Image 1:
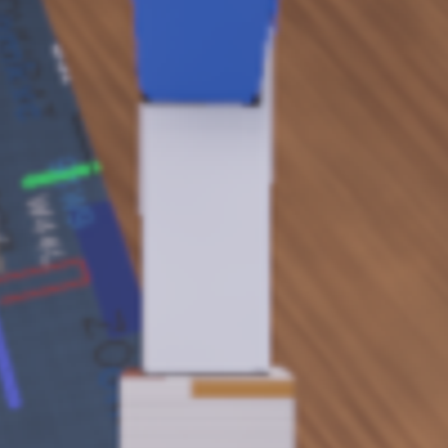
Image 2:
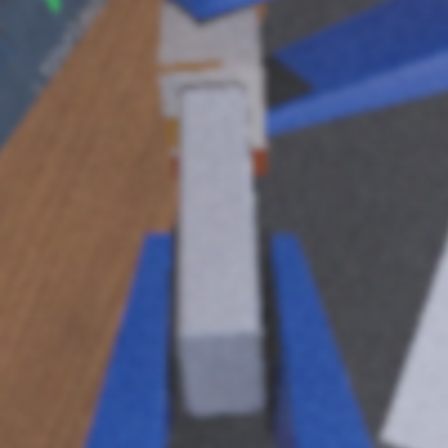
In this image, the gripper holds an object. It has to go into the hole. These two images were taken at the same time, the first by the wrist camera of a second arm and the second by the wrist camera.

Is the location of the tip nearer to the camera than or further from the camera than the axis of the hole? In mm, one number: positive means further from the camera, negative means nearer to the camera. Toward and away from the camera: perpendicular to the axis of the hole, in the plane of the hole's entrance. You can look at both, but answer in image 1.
-0.1
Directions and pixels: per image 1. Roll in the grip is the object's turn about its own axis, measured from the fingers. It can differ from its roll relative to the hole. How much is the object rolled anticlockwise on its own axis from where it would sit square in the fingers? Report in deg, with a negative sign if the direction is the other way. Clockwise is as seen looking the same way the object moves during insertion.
6
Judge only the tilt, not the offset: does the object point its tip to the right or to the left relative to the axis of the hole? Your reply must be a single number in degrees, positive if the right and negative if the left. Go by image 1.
0
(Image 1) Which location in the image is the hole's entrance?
[205, 372]
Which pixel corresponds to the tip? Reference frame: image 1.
[204, 371]
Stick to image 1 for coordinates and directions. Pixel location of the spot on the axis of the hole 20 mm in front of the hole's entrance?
[205, 236]
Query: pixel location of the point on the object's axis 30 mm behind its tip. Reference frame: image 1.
[204, 165]
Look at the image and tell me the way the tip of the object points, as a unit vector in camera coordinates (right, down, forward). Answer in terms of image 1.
[0.00, 0.99, 0.14]
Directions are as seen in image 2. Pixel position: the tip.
[215, 126]
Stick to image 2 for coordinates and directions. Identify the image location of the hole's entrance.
[215, 125]
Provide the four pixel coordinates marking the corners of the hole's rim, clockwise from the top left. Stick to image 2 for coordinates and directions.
[176, 85], [245, 80], [251, 162], [186, 167]
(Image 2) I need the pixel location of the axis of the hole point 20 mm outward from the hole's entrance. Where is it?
[217, 195]
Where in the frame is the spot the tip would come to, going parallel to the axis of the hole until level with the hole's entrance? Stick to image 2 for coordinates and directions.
[215, 125]
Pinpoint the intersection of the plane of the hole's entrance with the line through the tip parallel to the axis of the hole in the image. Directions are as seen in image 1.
[204, 372]
